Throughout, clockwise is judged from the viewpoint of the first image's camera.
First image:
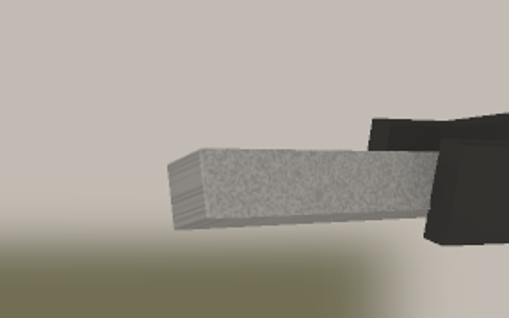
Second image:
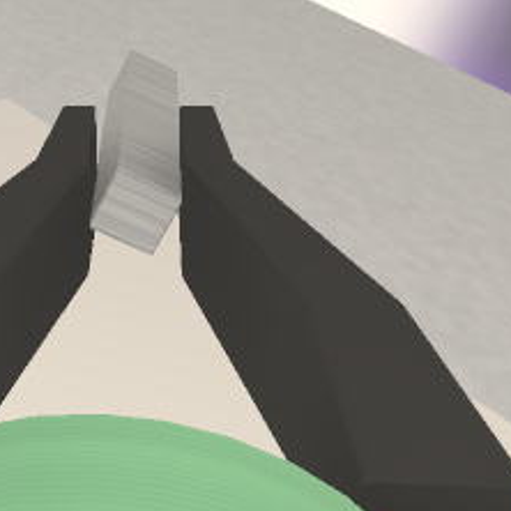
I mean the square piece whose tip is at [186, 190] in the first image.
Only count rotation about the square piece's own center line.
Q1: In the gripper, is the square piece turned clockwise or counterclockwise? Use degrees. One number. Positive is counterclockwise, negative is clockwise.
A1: 26.4
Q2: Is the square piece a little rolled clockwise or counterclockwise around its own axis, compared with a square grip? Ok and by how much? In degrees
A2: 26.4 degrees counterclockwise
